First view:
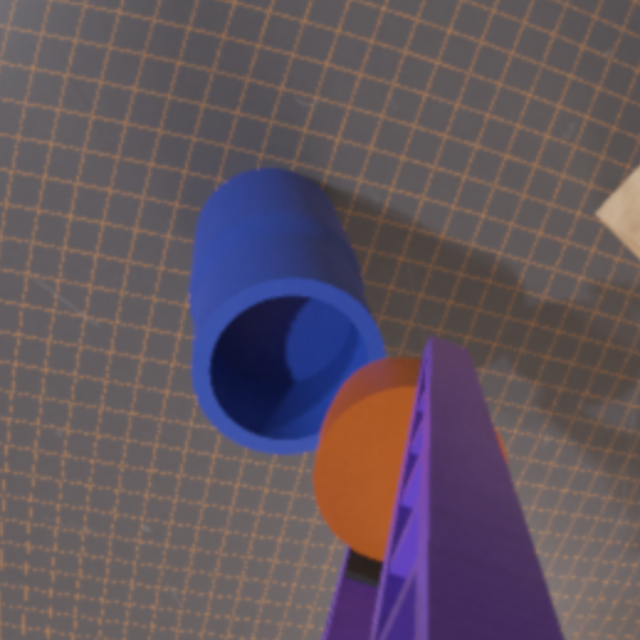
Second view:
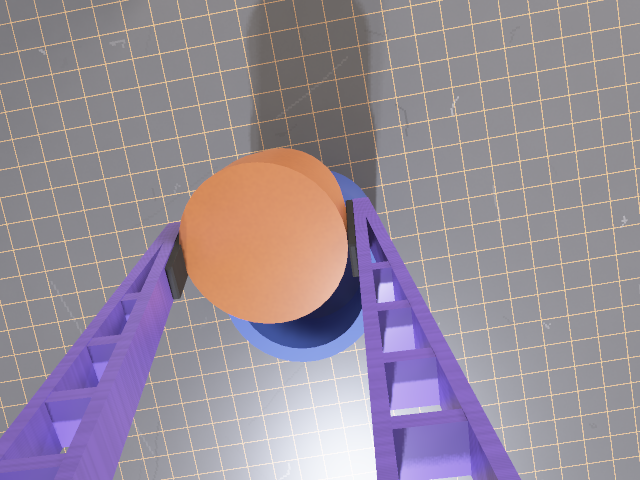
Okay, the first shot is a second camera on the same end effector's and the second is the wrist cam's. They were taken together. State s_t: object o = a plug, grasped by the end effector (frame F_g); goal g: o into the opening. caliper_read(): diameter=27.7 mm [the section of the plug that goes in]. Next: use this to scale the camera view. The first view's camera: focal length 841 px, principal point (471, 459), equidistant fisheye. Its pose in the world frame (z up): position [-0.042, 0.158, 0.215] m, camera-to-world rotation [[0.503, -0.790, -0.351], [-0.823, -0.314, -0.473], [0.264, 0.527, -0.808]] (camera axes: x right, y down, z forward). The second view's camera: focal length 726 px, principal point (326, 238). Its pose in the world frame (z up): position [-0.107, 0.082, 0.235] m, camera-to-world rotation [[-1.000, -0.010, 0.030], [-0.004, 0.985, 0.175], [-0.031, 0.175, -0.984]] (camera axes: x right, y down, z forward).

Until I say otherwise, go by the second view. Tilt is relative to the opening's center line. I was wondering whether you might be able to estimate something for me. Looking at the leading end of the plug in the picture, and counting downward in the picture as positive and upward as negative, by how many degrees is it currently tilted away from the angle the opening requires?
-9°
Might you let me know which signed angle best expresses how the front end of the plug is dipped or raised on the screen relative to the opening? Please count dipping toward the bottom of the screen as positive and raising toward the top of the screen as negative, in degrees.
-9°
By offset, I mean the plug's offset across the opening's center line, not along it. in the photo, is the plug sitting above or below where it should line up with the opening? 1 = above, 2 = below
1
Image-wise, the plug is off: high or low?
High
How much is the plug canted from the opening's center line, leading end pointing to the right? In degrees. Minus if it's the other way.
5
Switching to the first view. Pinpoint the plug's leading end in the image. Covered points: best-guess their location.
(398, 422)
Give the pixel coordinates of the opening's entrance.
(289, 370)
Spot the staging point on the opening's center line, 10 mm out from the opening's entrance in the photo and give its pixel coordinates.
(293, 396)
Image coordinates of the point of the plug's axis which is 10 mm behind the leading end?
(403, 444)
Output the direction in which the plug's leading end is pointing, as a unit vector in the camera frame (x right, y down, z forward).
[-0.16, -0.41, 0.90]
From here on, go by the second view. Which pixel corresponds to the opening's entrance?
(301, 286)
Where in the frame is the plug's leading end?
(284, 206)
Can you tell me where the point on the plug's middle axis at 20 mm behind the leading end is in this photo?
(266, 239)
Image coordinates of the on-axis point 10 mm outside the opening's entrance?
(297, 297)
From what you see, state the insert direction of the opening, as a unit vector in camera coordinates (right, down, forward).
[0.03, -0.17, 0.98]
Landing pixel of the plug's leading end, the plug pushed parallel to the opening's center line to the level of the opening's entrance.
(288, 200)
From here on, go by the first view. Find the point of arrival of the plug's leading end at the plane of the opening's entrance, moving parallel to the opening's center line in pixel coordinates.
(387, 395)
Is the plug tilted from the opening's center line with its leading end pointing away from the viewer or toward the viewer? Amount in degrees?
away, 10 degrees
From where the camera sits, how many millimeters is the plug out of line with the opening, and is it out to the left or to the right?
16 mm, to the right
